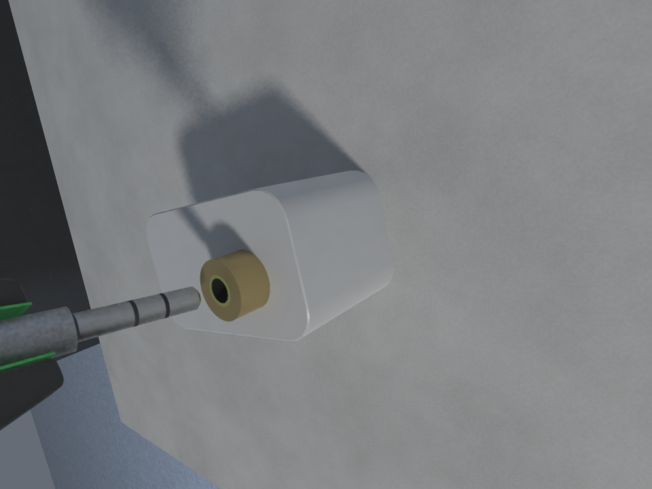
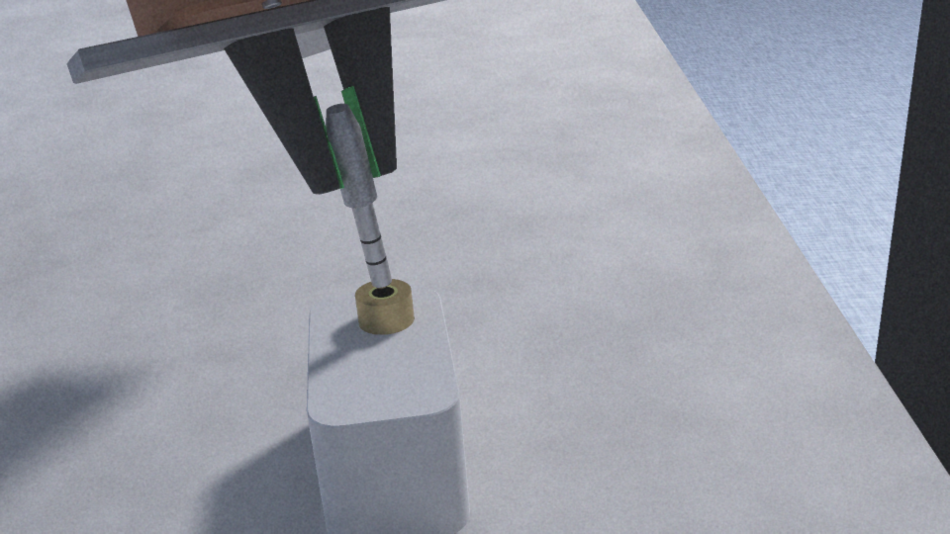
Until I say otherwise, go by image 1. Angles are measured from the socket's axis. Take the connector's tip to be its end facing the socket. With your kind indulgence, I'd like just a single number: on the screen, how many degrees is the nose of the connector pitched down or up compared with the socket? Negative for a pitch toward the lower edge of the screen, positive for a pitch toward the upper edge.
-7.0°
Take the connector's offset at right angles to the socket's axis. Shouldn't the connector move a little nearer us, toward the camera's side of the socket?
Yes
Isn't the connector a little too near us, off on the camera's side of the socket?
No
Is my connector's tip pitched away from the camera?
No.
